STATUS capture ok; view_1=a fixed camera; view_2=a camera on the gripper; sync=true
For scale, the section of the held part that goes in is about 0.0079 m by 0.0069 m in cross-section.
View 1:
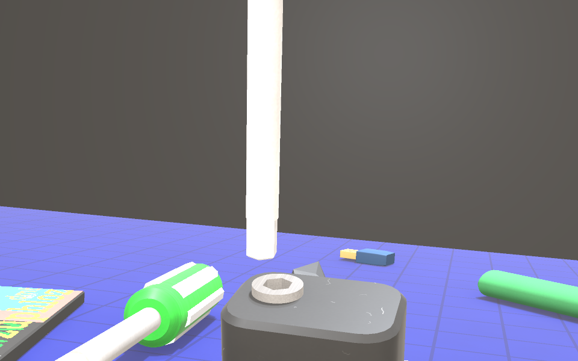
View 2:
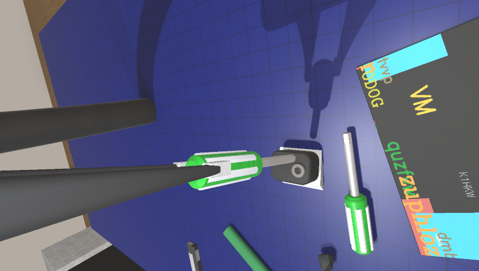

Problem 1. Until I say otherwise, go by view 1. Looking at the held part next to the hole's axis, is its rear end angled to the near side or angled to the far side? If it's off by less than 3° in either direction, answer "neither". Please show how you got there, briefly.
If it were straight, the held part would be seen about 68° from end-on
It's seen about 68° from end-on
Its rear end leans 68 - 68 = 0°
Answer: neither
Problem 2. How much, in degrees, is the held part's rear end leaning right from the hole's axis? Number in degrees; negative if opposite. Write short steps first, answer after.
Leading end at (261, 255)
50 mm back along its center line: (264, 52)
If it were straight, that would be at (259, 52)
The difference has a component of 4.9 px right
At about 4.36 px/mm, that's 4.9 / 4.36 = 1.1 mm
Its rear end leans asin(1.1 / 50) = 1° that way, so its leading end points left
Answer: 1
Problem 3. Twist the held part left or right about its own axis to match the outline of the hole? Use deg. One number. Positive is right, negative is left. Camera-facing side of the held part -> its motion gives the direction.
-6
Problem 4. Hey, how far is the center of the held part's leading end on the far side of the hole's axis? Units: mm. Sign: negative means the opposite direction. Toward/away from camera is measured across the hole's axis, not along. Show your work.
View 1: leading end at (261, 255), hole at (277, 283)
View 2: leading end at (292, 158), hole at (297, 170)
Let g be the gap along the axis, d the offset away from view 1's camera, and s the offset to the right in view 1
s ≈ -4.1 mm
In view 1 it looks 7.1 mm out along the axis: 0.91 g + 0.41 d = 7.1
In view 2 it looks -13.0 mm across the axis (down is positive): 1.0 d - 0.08 s = -13.0
Solving: g = 13.8 mm, d = -13.3 mm
Answer: -13.3
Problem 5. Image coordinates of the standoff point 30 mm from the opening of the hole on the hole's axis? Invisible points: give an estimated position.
(277, 177)
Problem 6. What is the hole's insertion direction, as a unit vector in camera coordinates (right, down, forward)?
[0.00, 0.96, 0.28]
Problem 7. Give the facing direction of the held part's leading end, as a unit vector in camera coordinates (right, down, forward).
[-0.03, 0.96, 0.28]
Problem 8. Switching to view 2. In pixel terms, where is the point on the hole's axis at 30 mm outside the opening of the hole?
(284, 174)
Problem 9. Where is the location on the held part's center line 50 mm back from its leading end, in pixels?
(264, 162)
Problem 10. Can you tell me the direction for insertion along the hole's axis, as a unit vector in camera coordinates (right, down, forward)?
[0.63, 0.02, 0.77]
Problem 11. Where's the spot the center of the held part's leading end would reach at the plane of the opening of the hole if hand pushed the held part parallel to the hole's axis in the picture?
(298, 157)
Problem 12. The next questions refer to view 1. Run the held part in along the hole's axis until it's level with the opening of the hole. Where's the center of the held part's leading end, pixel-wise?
(262, 305)
